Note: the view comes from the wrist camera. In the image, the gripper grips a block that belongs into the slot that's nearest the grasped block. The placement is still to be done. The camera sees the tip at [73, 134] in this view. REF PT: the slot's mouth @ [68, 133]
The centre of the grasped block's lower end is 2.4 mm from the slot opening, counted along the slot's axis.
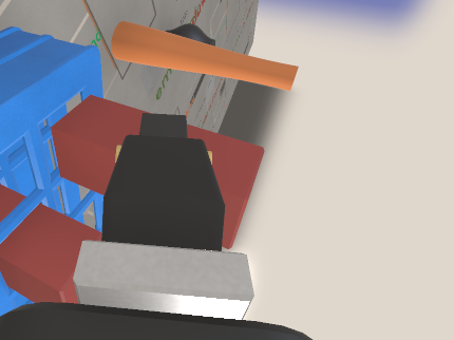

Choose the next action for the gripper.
It's lined up and straight, so slide it straight in.
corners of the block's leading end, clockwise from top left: [50, 127], [87, 96], [92, 140], [59, 173]
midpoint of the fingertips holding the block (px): [161, 159]
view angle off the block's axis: 58°
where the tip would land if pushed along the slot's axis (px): [69, 133]
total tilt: 0°
